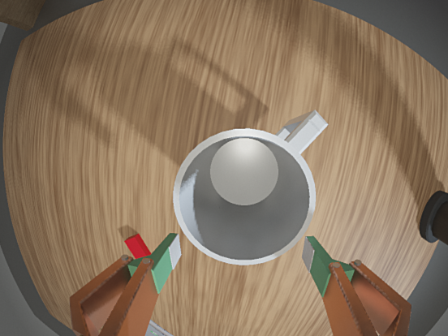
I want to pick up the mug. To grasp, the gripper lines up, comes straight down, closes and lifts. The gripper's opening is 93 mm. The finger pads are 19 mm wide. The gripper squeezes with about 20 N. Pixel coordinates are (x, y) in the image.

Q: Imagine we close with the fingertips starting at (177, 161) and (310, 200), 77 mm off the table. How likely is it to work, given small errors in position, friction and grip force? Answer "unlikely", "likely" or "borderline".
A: likely
